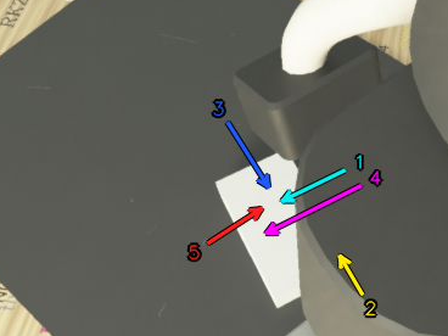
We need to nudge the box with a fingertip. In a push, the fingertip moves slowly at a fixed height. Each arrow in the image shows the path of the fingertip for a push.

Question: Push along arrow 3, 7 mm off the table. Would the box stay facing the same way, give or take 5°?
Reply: Yes
